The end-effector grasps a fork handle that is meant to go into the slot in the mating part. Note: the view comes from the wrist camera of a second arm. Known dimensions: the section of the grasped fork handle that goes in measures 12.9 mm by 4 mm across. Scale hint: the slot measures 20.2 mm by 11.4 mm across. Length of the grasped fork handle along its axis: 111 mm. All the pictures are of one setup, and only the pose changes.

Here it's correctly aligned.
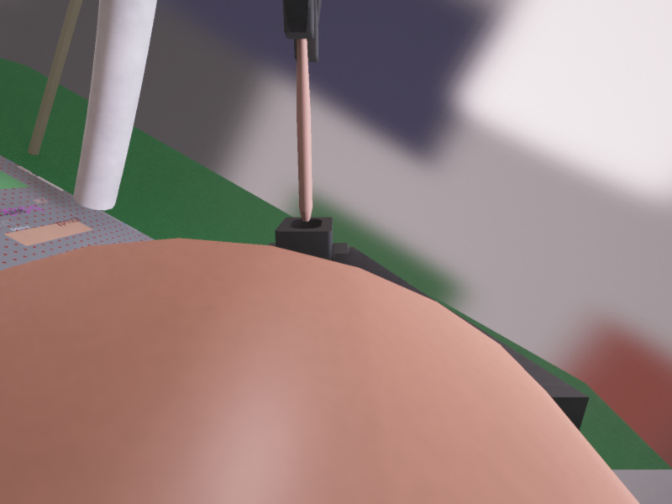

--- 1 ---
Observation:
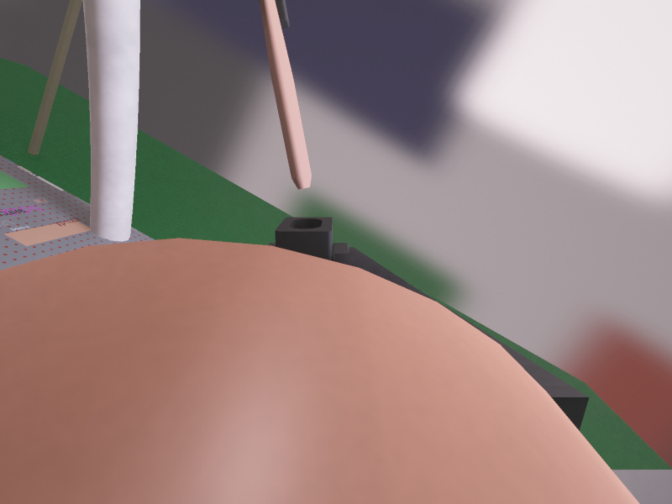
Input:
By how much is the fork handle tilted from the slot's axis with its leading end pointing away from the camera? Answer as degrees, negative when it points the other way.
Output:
-4

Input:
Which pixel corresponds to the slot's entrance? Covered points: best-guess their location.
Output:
(306, 223)

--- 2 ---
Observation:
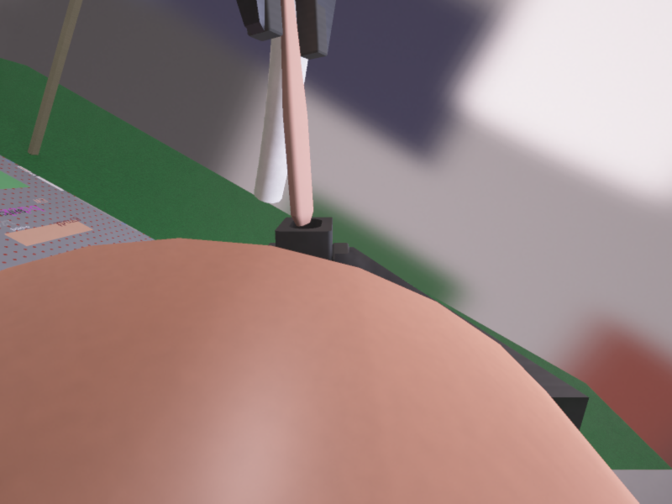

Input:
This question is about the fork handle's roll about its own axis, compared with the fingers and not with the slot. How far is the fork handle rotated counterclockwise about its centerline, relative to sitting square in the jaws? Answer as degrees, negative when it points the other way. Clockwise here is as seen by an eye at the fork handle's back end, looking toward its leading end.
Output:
8

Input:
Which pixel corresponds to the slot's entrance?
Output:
(306, 223)

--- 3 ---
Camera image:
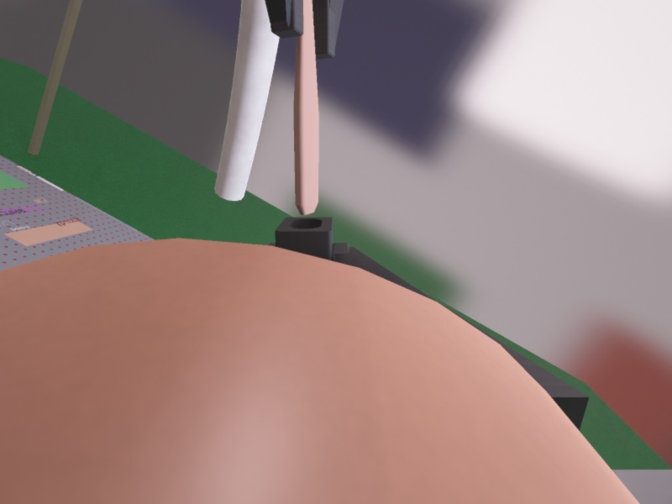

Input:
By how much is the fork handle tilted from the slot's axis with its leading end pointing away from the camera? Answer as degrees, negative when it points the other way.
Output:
2

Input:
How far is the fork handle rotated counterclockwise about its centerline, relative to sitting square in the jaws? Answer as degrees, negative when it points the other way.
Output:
-6

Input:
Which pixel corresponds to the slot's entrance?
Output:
(306, 223)

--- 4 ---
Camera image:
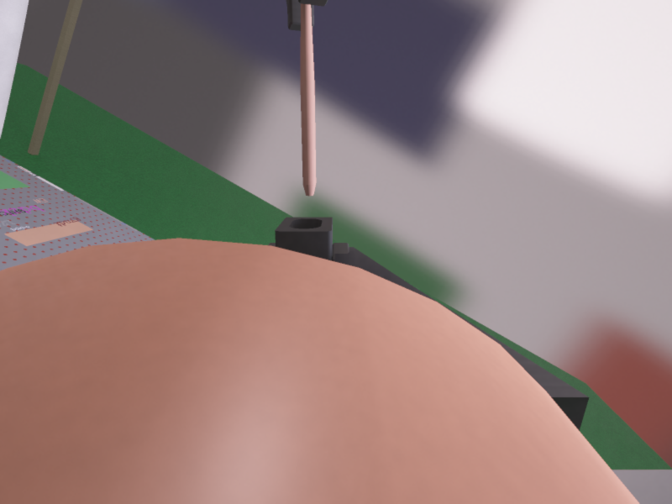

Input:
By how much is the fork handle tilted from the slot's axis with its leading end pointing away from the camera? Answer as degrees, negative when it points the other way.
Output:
0

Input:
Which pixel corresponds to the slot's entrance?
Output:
(306, 223)

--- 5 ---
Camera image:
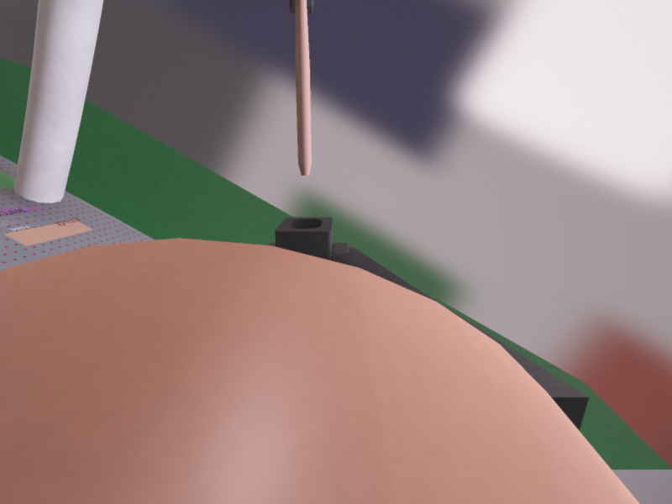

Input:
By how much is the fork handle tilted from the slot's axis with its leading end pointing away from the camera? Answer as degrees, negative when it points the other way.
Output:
0

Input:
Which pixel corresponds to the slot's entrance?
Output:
(306, 223)
